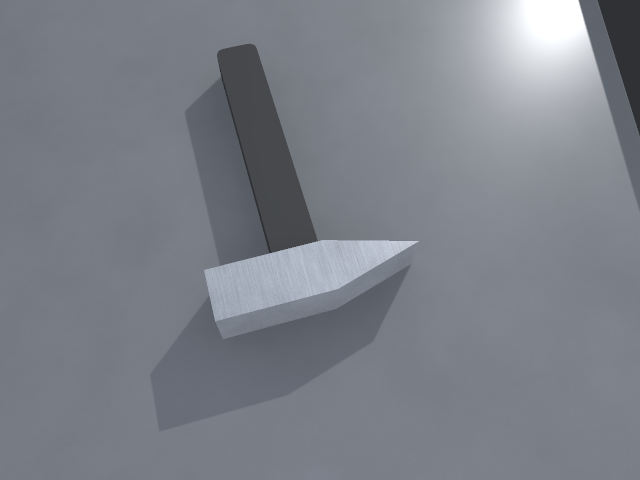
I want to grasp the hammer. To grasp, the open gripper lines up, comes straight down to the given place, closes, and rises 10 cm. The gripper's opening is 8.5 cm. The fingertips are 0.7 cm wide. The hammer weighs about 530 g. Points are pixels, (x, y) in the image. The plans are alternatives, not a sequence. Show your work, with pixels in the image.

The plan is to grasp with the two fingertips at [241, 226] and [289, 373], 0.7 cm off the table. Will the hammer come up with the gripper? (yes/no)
Way in: clear.
The fingers overlap it by 2.0 cm from their tips.
Width at the pads: 2.7 cm
Once gripped, the pads press on it head-on.
Weight: about 530 g
Center of mass: [293, 271], 1.9 cm horizontally from the middle of where it's gripped
The pads can hold that.
Answer: yes

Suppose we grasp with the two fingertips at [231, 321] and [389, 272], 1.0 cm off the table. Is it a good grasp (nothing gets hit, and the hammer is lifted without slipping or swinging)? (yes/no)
Way in: a finger hits the hammer at [220, 305].
Answer: no

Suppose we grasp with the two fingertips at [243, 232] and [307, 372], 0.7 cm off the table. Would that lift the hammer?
Way in: clear.
The fingers overlap it by 2.1 cm from their tips.
Width at the pads: 2.7 cm
Once gripped, the pads press on it about 5° from head-on.
Weight: about 530 g
Center of mass: [293, 271], 1.5 cm horizontally from the middle of where it's gripped
The pads can hold that.
Answer: Yes.

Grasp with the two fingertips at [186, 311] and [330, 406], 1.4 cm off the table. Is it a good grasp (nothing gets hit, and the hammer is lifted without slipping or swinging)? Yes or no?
Way in: clear.
The fingers overlap it by 1.3 cm from their tips.
They only catch its edge, so the first finger pushes it aside.
Answer: No

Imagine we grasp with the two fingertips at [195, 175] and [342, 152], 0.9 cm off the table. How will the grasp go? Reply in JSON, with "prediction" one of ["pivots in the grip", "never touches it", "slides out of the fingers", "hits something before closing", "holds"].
Way in: clear.
The fingers overlap it by 1.1 cm from their tips.
Width at the pads: 2.4 cm
Once gripped, the pads press on it head-on.
Weight: about 530 g
Center of mass: [293, 271], 7.1 cm horizontally from the middle of where it's gripped
That's more twist than the pads can resist.
Answer: {"prediction": "pivots in the grip"}
